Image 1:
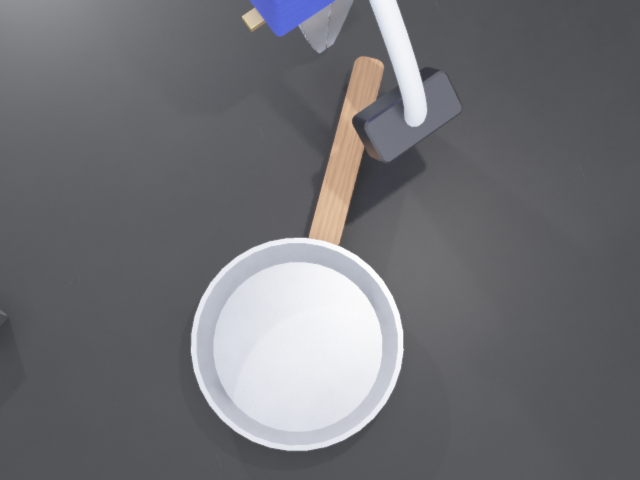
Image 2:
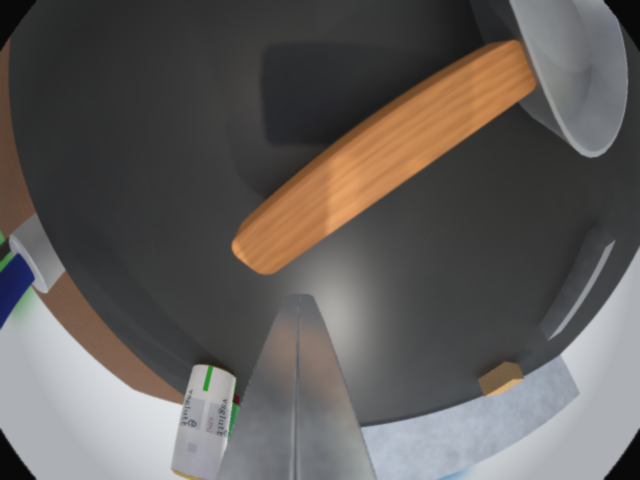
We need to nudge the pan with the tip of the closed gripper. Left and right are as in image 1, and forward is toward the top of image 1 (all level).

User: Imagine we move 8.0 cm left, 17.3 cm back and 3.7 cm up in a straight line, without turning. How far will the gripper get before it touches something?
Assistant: All the way
